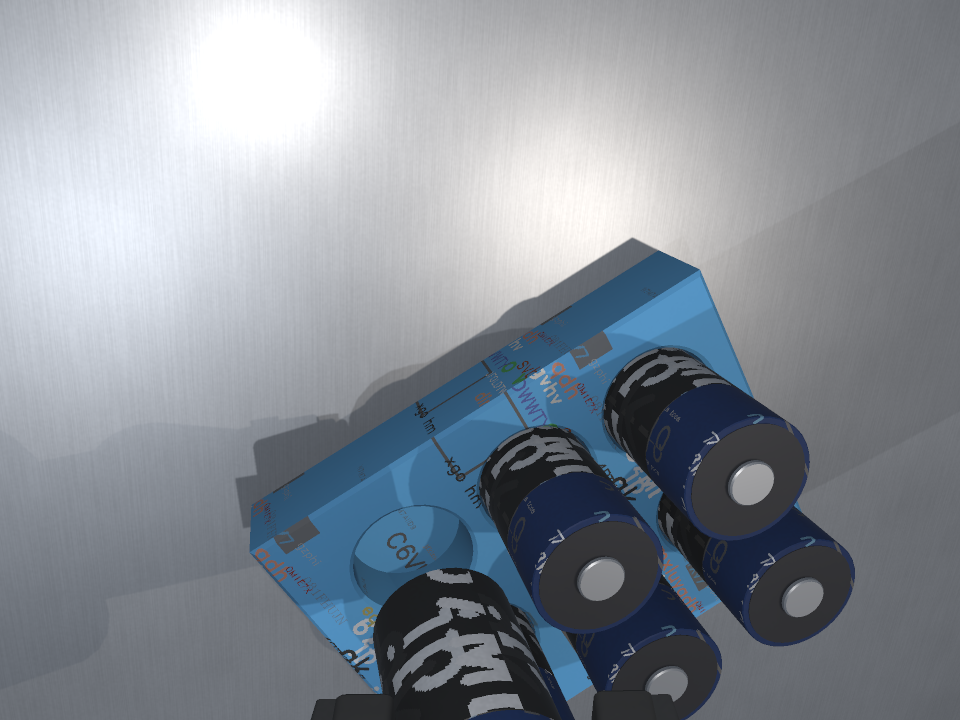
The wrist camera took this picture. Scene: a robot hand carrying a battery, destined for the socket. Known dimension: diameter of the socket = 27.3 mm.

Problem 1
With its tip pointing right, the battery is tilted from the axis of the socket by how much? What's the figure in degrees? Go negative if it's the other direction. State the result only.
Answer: 0.0
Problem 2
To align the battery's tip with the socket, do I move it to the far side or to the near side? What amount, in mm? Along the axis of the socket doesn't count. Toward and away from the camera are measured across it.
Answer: far side, 6 mm
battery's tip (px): (442, 625)
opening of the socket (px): (414, 561)
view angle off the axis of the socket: 36.4°
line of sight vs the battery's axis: 41.3°
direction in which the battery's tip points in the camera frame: [-0.25, -0.35, 0.90]
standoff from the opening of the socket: 29 mm
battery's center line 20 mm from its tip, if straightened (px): (468, 707)
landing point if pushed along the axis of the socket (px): (415, 537)
